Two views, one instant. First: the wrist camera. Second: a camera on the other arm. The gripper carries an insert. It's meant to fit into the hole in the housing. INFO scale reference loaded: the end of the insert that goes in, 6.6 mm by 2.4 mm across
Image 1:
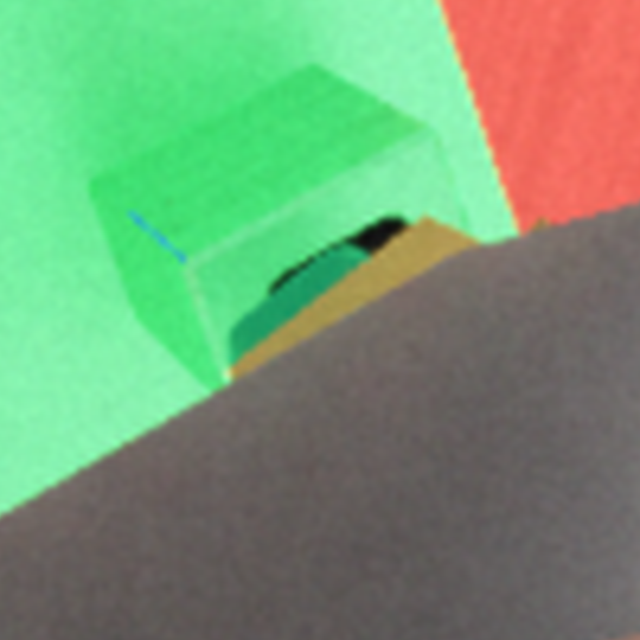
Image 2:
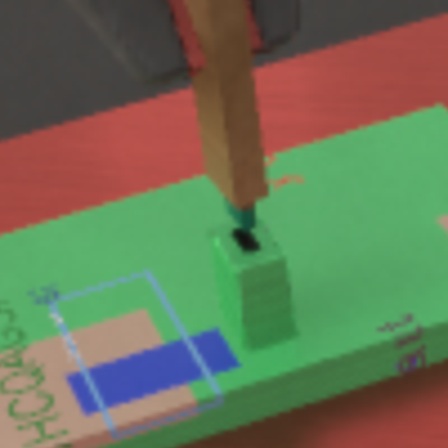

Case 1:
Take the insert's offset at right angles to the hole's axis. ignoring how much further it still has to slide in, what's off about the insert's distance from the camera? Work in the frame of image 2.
it's too far
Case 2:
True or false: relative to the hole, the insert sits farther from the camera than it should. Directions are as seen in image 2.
True
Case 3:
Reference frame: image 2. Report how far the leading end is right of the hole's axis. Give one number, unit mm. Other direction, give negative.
0
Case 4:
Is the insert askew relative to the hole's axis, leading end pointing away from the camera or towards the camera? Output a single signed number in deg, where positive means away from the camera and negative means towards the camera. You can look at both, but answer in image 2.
5
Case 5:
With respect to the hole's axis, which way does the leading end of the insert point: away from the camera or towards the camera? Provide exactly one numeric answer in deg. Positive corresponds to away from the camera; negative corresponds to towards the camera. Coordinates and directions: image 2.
5
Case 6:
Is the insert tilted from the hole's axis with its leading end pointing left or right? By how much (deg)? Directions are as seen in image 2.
left, 1°
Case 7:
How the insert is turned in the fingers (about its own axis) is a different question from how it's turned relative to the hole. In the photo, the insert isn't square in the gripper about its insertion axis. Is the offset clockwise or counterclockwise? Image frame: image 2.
Counterclockwise
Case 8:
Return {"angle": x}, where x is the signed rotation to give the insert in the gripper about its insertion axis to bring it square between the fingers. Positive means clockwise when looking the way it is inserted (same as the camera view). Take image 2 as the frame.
{"angle": 6}
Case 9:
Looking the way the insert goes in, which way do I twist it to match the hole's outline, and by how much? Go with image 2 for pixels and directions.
Clockwise, 7°
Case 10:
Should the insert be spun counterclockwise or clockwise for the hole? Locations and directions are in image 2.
Clockwise
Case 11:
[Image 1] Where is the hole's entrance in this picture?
(342, 273)
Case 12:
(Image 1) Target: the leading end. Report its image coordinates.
(294, 307)
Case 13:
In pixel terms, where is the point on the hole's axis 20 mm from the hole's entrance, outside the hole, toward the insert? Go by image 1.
(555, 431)
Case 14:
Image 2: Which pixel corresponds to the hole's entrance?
(245, 240)
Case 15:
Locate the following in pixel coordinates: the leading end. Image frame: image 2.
(241, 217)
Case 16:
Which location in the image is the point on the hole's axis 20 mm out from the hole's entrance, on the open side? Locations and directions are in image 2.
(226, 115)
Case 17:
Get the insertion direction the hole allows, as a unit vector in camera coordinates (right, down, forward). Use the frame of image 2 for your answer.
[0.15, 0.90, 0.40]
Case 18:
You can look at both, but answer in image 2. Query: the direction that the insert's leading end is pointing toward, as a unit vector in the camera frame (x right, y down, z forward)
[0.13, 0.87, 0.47]
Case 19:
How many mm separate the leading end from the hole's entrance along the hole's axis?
2 mm
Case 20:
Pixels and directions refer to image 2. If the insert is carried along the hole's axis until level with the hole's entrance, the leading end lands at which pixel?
(243, 229)
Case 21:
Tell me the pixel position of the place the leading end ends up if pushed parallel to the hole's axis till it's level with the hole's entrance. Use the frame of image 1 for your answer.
(278, 294)
